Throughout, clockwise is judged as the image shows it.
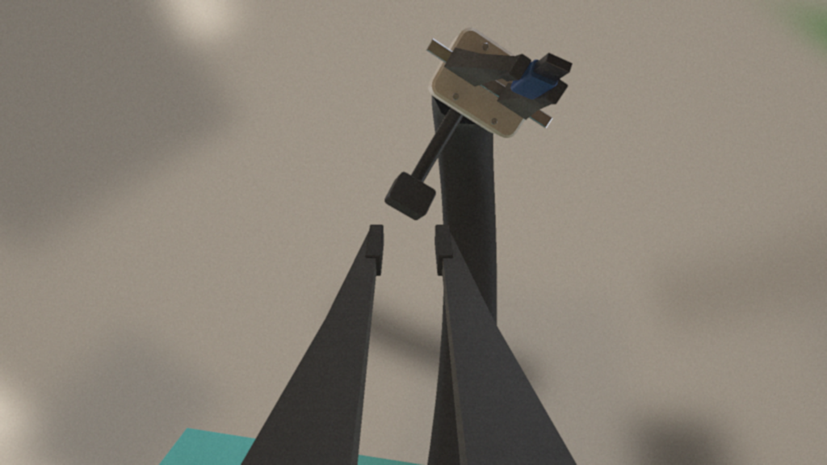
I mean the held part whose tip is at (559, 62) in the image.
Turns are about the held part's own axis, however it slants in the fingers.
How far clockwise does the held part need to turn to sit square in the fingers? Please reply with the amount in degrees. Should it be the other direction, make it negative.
11
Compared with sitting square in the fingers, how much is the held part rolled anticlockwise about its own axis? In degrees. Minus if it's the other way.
11
